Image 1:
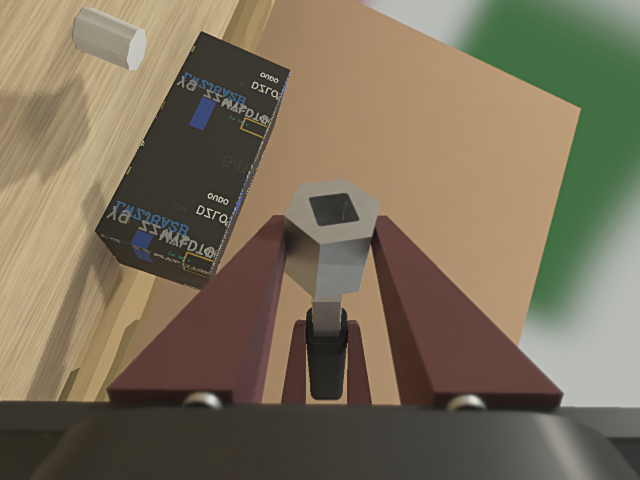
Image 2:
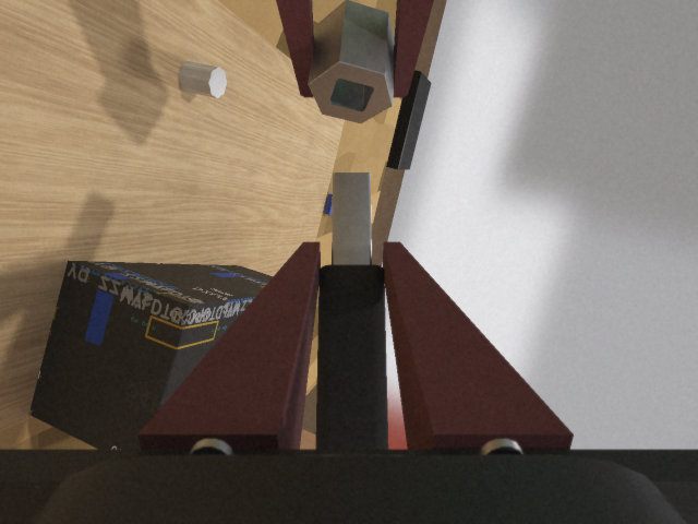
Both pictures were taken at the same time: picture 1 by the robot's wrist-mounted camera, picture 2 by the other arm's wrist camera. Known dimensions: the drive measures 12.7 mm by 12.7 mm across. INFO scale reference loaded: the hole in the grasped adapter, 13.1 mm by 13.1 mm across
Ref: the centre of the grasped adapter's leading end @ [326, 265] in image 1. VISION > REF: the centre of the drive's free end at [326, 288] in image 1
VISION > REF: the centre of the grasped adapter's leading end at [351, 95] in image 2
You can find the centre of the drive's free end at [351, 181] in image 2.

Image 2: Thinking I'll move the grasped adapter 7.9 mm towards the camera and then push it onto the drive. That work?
Not yet. That move goes the wrong way. Tilt the grasped adapter's rear end 4° left and 4° towards the camera, pivoting on its leading end. Twist it 15° clockwise, as seen from its rear end. Move the grasped adapter 7.9 mm away from the camera. Then guide it straight on.

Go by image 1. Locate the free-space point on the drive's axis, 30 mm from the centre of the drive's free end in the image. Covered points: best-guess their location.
[326, 246]

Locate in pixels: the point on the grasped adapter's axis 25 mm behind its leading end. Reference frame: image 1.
[332, 215]

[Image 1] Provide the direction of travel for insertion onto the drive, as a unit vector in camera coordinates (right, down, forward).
[0.01, 0.62, 0.79]

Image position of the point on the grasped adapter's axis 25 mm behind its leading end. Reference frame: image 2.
[356, 42]

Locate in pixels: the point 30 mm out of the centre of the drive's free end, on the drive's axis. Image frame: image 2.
[351, 107]

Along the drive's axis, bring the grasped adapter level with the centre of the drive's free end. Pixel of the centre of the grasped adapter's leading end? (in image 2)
[351, 170]

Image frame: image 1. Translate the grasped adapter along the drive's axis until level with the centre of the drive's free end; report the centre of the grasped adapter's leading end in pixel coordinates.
[326, 305]
